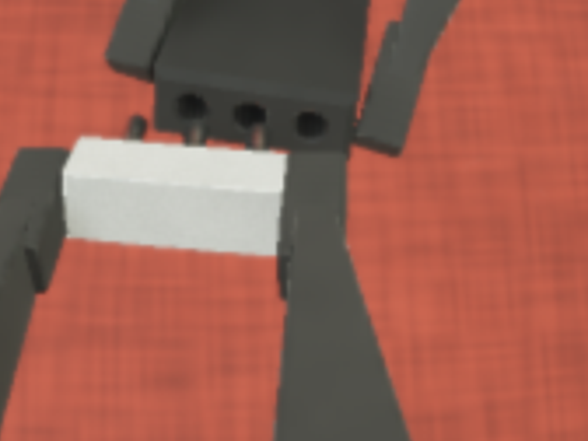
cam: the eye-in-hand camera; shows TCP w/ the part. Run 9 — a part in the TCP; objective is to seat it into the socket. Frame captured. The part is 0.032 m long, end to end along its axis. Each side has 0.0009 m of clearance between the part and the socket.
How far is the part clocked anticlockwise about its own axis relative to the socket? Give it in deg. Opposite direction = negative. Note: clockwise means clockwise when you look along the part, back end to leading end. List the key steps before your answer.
Across its leading end, its midline runs from (126, 123) to (270, 135)
Matched to the socket, that would run from (126, 119) to (270, 139)
So it's rolled about 4° anticlockwise
=> +4
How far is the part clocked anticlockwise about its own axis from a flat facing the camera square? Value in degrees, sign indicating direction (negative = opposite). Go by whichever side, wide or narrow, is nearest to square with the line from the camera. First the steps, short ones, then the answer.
Across its leading end, its midline runs from (126, 123) to (270, 135)
Square to the camera, that would run from (128, 107) to (267, 151)
So it's rolled about 15° anticlockwise
=> +15
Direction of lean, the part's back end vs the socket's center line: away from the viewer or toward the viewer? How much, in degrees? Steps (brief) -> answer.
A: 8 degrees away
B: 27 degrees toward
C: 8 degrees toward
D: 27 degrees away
Leading end at (198, 129)
30 mm back along its center line: (172, 210)
If it were straight, that would be at (165, 228)
The difference has a component of 18.3 px toward the viewer
At about 4.35 px/mm, that's 18.3 / 4.35 = 4.2 mm
Its back end leans asin(4.2 / 30) = 8° that way, so its leading end points away from the viewer
=> C
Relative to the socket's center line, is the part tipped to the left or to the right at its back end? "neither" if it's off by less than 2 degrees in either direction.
neither
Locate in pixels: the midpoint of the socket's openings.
(249, 118)
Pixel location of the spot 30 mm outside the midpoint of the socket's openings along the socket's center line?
(225, 212)
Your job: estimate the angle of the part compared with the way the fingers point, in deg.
10 degrees
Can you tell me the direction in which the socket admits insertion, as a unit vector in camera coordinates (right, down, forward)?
[0.07, -0.48, 0.87]
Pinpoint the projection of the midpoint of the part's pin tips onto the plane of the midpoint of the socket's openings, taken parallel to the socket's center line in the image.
(204, 108)
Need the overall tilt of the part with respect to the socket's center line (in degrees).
8 degrees
